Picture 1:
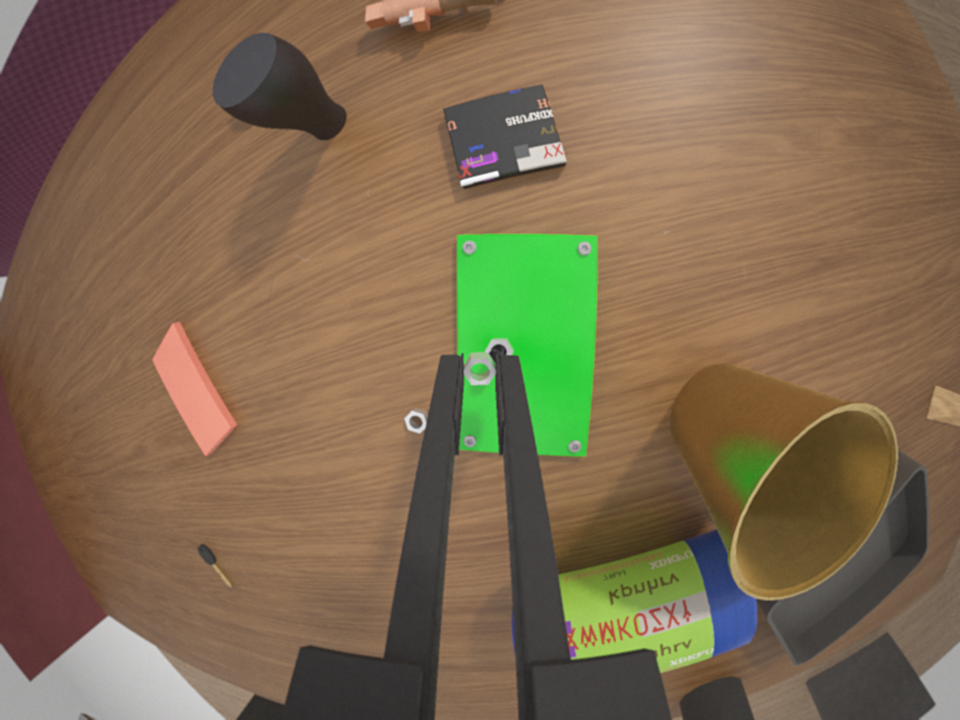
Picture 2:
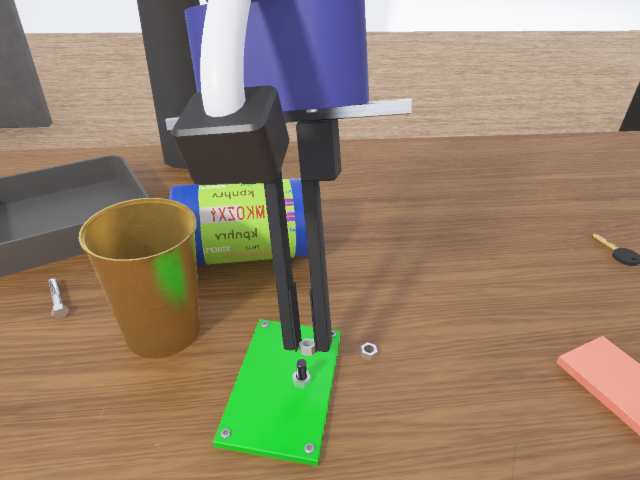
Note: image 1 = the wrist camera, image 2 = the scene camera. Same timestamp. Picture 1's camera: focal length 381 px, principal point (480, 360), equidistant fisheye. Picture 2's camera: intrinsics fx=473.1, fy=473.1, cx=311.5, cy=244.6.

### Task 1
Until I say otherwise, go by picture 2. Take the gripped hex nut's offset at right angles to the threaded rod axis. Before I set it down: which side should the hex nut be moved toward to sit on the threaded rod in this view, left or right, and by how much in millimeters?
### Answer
Left, 3.9 millimeters

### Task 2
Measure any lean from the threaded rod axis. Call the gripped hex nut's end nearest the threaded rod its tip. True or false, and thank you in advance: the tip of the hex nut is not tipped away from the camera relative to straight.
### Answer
True
